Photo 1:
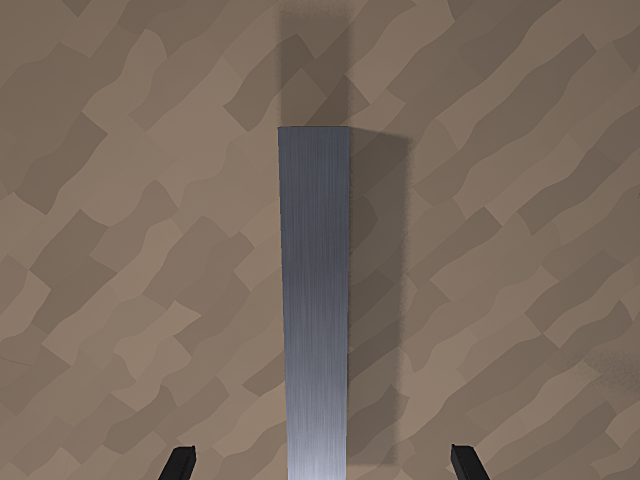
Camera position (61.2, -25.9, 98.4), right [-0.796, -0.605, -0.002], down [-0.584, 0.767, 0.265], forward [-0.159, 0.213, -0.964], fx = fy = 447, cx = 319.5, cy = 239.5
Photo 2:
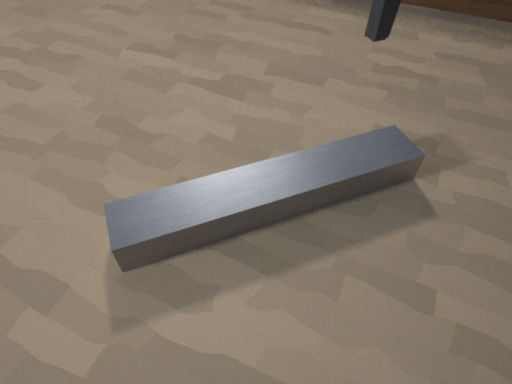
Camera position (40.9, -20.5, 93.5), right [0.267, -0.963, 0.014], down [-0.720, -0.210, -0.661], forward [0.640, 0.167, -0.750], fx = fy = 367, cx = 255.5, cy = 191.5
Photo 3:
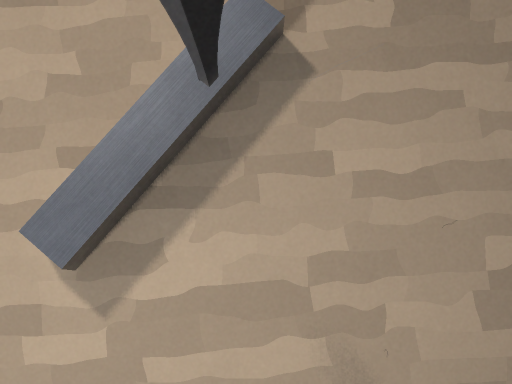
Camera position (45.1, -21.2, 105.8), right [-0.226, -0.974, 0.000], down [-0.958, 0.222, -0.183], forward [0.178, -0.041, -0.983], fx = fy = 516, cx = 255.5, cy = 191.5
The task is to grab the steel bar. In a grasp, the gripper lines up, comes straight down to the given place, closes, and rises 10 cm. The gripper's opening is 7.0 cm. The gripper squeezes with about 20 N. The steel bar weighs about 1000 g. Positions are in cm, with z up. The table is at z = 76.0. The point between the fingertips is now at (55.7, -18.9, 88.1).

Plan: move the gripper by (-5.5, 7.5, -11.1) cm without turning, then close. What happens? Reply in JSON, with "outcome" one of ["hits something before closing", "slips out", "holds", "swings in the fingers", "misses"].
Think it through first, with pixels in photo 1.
Open fingertips: (257, 448) and (380, 447)
Their height above the table: 1.0 cm
Way in: clear.
The fingers overlap it by 1.1 cm from their tips.
Width at the pads: 3.1 cm
Once gripped, the pads press on it head-on.
Weight: about 1000 g
Center of mass: (315, 314), 8.3 cm horizontally from the middle of where it's gripped
That's more twist than the pads can resist.
Answer: {"outcome": "swings in the fingers"}
